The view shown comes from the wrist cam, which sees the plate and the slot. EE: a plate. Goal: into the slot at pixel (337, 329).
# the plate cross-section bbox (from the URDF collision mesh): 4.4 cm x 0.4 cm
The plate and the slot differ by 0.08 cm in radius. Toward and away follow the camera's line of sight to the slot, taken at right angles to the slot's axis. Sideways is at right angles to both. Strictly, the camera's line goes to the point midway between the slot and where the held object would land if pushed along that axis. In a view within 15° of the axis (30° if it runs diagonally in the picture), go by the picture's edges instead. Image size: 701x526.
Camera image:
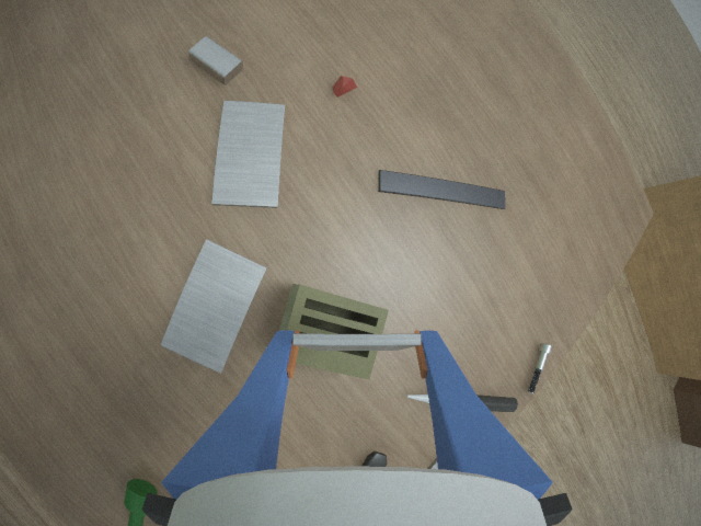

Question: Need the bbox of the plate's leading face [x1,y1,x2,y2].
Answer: [316, 343, 397, 350]
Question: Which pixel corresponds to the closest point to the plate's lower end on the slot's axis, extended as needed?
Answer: x=345, y=333
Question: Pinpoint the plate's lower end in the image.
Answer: x=357, y=347
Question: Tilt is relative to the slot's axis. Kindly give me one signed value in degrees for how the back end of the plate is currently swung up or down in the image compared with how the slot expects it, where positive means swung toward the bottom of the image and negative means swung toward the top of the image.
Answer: -2°
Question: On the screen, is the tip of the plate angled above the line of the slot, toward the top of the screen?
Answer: No
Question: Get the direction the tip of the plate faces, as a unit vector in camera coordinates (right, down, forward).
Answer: [0.00, 0.26, 0.97]
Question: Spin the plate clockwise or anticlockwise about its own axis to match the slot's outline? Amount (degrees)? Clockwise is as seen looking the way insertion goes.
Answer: clockwise, 14°
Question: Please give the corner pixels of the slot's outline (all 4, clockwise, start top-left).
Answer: x=301, y=314, x=374, y=333, x=371, y=342, x=299, y=323
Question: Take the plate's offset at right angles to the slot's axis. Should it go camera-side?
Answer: Yes.
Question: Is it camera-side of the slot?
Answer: No.
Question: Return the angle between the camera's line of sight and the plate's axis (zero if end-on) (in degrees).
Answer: 2°
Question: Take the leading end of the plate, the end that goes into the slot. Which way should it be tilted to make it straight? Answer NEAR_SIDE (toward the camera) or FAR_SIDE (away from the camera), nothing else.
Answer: NEAR_SIDE
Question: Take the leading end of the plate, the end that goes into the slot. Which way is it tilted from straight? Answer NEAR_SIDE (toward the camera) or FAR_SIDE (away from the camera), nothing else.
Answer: FAR_SIDE
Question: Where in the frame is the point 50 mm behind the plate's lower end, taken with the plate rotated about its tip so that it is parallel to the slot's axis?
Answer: x=392, y=366
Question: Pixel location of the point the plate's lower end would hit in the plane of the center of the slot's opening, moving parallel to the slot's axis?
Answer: x=348, y=342
